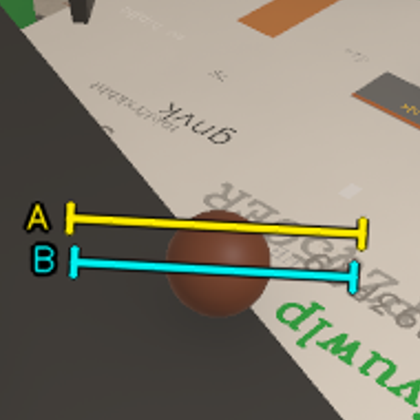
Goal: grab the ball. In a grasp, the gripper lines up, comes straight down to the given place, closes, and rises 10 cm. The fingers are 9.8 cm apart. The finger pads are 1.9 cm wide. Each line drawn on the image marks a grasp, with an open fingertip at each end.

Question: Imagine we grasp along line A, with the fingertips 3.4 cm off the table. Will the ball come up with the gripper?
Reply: No
